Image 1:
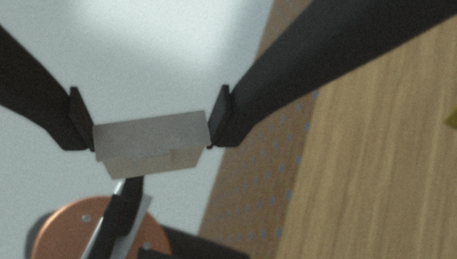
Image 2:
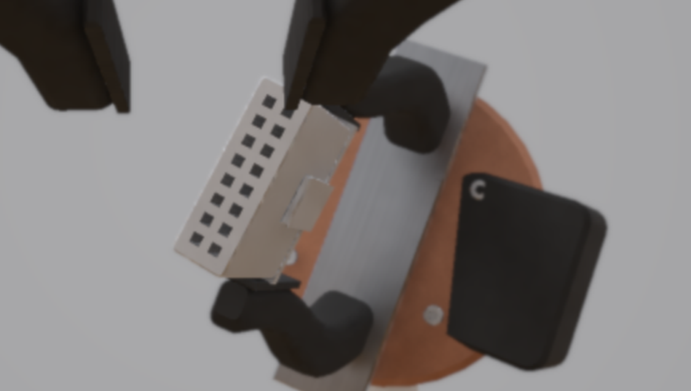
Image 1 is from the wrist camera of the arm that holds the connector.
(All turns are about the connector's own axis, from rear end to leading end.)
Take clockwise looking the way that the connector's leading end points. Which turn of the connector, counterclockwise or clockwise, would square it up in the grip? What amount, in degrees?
7° clockwise

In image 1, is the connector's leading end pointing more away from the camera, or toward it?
away
